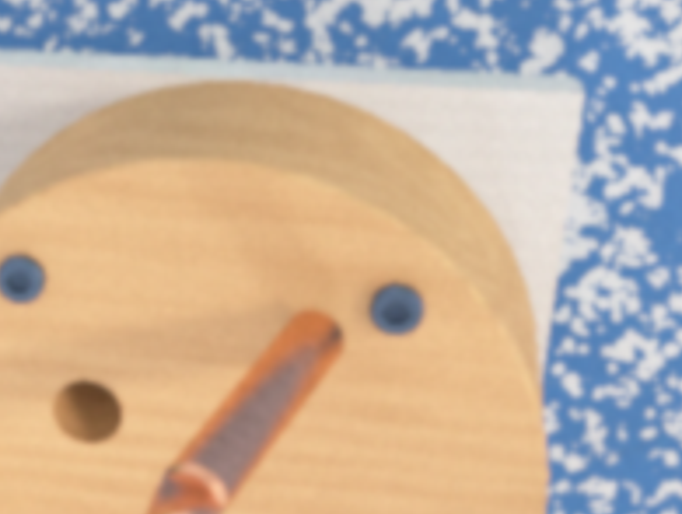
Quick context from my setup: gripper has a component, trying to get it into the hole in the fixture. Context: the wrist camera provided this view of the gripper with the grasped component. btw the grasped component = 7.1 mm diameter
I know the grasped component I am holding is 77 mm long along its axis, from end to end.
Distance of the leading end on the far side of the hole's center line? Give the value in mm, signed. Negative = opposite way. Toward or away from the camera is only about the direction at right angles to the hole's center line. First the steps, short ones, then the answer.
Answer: Leading end at [317, 334], hole at [87, 412]
Gap along the axis ≈ 2.7 mm
Pushed straight in, it lands at [319, 325]
Its miss has a component of 155.8 px towards the camera
Scale that way ≈ 7.52 px/mm
Offset = 155.8 / 7.52 = 20.7 mm
Answer: -20.7
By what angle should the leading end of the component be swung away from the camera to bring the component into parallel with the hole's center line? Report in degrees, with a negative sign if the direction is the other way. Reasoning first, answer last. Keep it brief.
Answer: Leading end at [317, 334]
30 mm back along its center line: [209, 473]
If it were straight, that would be at [291, 461]
The difference has a component of 44.3 px away from the camera
At about 8.82 px/mm, that's 44.3 / 8.82 = 5.0 mm
Its rear end leans asin(5.0 / 30) = 10° that way, so its leading end points towards the camera
Answer: 10
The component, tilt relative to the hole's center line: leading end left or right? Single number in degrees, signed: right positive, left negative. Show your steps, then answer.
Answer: Leading end at [317, 334]
30 mm back along its center line: [209, 473]
If it were straight, that would be at [291, 461]
The difference has a component of 72.5 px left
At about 10.24 px/mm, that's 72.5 / 10.24 = 7.1 mm
Its rear end leans asin(7.1 / 30) = 14° that way, so its leading end points right
Answer: 14
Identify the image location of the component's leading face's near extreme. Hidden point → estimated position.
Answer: [324, 314]
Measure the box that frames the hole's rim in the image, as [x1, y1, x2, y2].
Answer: [52, 379, 122, 443]
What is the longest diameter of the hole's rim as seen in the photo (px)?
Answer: 72 px
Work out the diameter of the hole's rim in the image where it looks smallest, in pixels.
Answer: 62 px
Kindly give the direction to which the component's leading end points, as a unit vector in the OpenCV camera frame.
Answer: [0.50, -0.49, 0.71]
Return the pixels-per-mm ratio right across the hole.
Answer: 8.1
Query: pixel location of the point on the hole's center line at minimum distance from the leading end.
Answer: [83, 422]
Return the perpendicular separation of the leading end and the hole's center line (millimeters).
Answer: 30.6 mm
